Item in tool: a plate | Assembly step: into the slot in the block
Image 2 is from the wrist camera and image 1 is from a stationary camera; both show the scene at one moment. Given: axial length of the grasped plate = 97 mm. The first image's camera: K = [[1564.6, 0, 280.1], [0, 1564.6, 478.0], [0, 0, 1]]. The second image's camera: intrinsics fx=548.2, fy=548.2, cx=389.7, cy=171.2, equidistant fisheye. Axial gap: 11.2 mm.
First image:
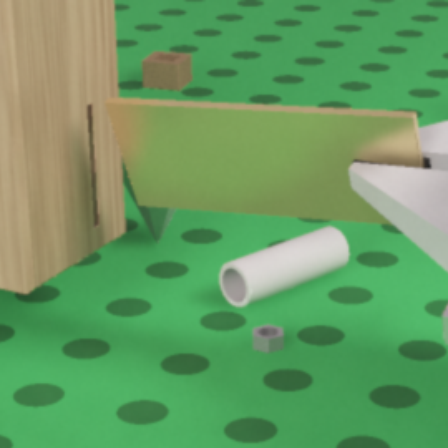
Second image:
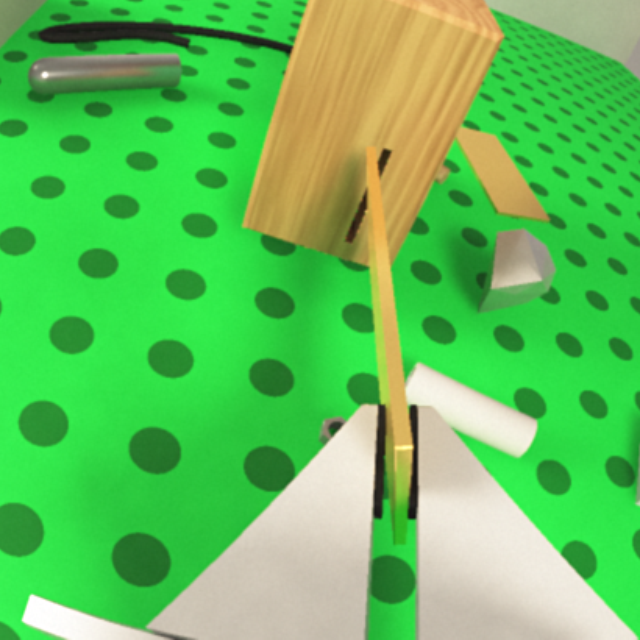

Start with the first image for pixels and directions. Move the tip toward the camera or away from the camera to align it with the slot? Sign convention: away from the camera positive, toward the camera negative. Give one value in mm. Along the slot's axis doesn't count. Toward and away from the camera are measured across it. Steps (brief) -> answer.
The first image: tip at [123, 153], slot at [93, 166]
The second image: tip at [371, 204], slot at [366, 198]
Let g be the gap along the axis, d the offset away from the first image's camera, and s the offset downward in the first image
s ≈ -5.8 mm
In the first image it looks 8.3 mm out along the axis: 0.85 g + 0.53 d = 8.3
In the second image it looks 1.7 mm across the axis (right is positive): 0.81 d - 0.59 s = 1.7
Solving: g = 11.1 mm, d = -2.1 mm
Final answer: 2.1
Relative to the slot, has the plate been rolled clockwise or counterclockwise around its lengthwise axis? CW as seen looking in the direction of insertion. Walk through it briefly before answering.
Across its tip, its midline runs from [105, 100] to [139, 202]
Matched to the slot, that would run from [115, 90] to [130, 213]
So it's rolled about 20° counterclockwise
Final answer: counterclockwise
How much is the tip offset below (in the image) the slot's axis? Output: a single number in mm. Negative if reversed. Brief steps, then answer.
Tip at [123, 153], slot at [93, 166]
Gap along the axis ≈ 11.2 mm
Pushed straight in, it lands at [92, 147]
Its miss has a component of 18.8 px up in the image
Scale that way ≈ 3.25 px/mm
Offset = 18.8 / 3.25 = 5.8 mm
Final answer: -5.8
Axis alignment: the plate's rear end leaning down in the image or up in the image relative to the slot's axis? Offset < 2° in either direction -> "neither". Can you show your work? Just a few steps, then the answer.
Tip at [123, 153]
50 mm back along its center line: [272, 162]
If it were straight, that would be at [266, 178]
The difference has a component of 17.4 px up in the image
At about 3.43 px/mm, that's 17.4 / 3.43 = 5.1 mm
Its rear end leans asin(5.1 / 50) = 6° that way, so its tip points down in the image
Final answer: up
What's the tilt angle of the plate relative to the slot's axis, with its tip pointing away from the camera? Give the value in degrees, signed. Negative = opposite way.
-3
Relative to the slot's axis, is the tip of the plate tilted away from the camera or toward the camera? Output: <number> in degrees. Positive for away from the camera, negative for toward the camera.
-3
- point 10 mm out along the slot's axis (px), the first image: [120, 171]
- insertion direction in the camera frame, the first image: [-0.89, -0.23, 0.39]
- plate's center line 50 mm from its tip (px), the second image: [382, 320]
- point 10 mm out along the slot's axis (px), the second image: [364, 216]
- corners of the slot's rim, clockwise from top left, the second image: [383, 148], [392, 151], [352, 243], [344, 241]
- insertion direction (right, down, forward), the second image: [0.03, -0.52, 0.85]
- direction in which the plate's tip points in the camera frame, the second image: [-0.08, -0.48, 0.87]
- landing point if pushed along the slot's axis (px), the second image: [373, 184]
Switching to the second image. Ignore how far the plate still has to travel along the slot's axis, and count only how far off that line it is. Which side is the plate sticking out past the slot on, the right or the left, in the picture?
right
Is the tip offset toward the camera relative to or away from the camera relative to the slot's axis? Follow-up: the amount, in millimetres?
toward, 5.9 mm
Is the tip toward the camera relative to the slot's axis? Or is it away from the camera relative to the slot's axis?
toward
